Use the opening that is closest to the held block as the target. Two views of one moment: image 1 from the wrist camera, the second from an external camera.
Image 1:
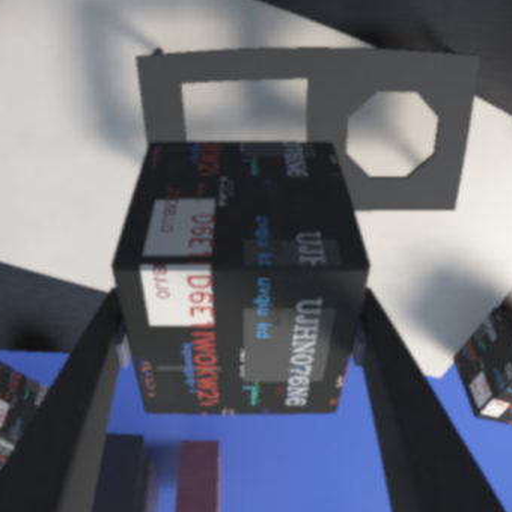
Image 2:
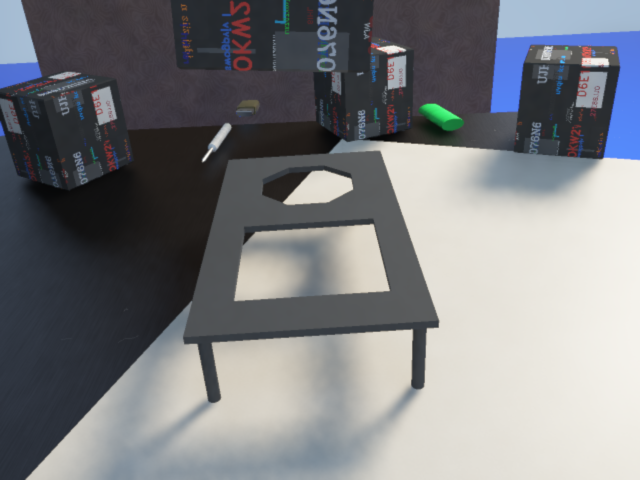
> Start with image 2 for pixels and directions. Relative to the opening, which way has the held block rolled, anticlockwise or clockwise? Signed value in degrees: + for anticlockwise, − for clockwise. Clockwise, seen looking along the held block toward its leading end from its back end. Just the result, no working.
-2.5

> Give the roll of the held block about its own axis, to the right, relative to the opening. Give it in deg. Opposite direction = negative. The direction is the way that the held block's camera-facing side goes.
-2.5

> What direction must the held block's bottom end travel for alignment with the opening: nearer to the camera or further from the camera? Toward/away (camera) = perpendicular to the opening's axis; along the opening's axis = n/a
further

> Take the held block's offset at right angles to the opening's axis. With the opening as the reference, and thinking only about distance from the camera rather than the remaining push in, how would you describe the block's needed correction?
Further from the camera

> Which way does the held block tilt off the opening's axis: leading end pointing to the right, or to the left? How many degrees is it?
left, 4.1 degrees

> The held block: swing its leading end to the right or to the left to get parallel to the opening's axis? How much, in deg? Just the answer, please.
right, 4.1 degrees
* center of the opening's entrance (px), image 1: (246, 138)
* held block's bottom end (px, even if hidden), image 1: (240, 214)
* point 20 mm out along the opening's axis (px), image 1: (247, 154)
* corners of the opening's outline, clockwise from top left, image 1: (180, 84), (307, 79), (305, 189), (191, 193)
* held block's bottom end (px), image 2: (279, 51)
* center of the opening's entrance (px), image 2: (310, 255)
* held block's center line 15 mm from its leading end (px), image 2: (279, 4)
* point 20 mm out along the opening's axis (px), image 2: (306, 211)
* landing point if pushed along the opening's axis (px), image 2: (297, 259)
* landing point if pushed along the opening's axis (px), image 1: (240, 128)
